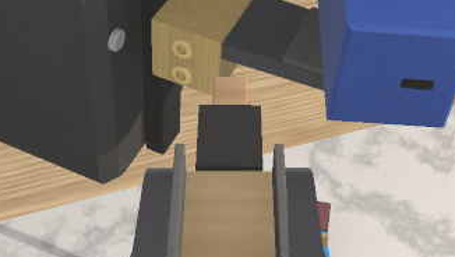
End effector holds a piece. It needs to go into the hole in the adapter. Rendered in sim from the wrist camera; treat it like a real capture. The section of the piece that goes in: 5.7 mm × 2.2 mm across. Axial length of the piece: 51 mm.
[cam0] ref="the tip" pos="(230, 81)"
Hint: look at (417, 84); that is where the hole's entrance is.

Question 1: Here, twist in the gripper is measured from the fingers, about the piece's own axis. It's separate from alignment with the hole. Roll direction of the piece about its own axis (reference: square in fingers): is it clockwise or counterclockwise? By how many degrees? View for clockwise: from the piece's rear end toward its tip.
0 degrees
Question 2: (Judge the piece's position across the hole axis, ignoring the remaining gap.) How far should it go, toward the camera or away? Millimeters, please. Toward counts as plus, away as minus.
-7.2 mm
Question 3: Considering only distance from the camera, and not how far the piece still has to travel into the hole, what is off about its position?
It is too close to the camera
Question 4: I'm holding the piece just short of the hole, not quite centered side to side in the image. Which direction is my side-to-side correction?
Rightward.
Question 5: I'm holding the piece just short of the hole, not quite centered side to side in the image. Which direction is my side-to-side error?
Leftward.
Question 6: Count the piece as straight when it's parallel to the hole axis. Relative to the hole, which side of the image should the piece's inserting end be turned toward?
Right
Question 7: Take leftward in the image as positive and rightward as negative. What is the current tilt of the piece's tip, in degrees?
2°
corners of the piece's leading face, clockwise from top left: (213, 76), (246, 76), (246, 85), (213, 85)
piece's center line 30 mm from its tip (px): (228, 232)
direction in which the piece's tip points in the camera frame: [-0.03, -0.64, 0.76]
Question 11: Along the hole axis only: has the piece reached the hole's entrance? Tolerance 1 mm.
no
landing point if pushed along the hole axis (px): (231, 68)
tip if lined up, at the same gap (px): (420, 97)
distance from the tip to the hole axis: 33.8 mm
